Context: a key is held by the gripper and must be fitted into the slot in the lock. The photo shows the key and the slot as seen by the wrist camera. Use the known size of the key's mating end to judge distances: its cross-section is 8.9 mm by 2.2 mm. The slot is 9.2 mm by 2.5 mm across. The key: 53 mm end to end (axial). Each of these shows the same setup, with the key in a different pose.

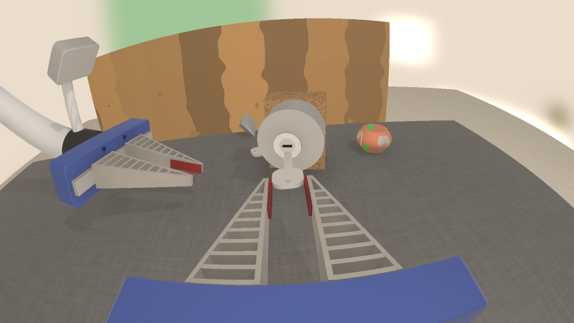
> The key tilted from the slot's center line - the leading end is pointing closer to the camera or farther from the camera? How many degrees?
4° farther

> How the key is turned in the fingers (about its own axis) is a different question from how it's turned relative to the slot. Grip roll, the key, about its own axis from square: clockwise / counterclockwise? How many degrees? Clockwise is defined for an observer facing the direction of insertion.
3° counterclockwise

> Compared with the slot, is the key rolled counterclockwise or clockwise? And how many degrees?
3° counterclockwise

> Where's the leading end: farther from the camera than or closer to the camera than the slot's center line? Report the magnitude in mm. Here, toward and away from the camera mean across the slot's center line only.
1.0 mm farther
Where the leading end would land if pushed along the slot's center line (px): (288, 147)
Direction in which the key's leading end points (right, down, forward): [-0.02, -0.48, 0.88]

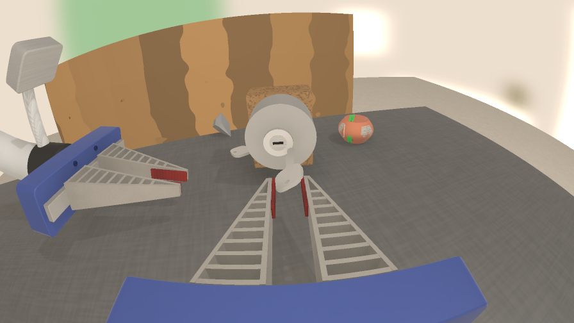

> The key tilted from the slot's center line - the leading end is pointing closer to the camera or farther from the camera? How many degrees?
3° closer

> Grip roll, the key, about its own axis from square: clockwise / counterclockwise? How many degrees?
31° counterclockwise

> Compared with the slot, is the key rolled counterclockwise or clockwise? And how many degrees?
31° counterclockwise

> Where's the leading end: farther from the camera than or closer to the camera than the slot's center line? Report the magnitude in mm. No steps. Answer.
6.0 mm farther
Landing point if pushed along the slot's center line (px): (289, 149)
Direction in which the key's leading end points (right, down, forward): [0.04, -0.54, 0.84]
